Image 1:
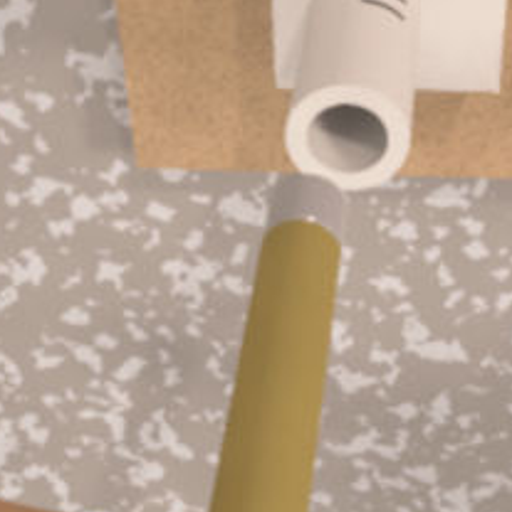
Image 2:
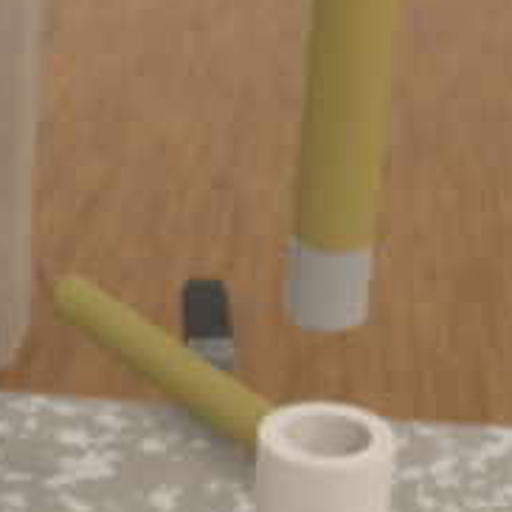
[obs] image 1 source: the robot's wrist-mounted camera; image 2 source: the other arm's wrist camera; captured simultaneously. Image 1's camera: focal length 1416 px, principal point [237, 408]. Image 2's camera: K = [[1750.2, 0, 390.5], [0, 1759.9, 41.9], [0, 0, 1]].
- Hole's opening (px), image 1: [347, 139]
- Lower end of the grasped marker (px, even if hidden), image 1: [308, 202]
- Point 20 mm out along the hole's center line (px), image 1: [337, 208]
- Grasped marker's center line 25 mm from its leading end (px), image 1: [293, 299]
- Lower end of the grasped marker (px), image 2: [324, 317]
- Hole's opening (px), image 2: [327, 434]
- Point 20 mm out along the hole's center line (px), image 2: [337, 315]
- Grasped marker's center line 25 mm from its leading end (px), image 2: [338, 164]
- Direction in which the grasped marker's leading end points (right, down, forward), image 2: [-0.10, 0.96, 0.25]
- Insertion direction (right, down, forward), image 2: [-0.09, 0.96, 0.25]
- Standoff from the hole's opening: 17.6 mm
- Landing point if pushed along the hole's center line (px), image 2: [315, 420]
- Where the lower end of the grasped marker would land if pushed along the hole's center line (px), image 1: [318, 142]
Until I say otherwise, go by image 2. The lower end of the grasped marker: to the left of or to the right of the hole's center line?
Left
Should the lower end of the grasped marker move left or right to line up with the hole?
Right
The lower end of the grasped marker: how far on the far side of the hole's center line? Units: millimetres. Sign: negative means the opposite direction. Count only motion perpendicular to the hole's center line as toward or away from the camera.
4.5
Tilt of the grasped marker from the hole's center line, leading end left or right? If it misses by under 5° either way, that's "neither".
neither
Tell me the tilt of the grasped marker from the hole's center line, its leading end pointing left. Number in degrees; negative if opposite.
1
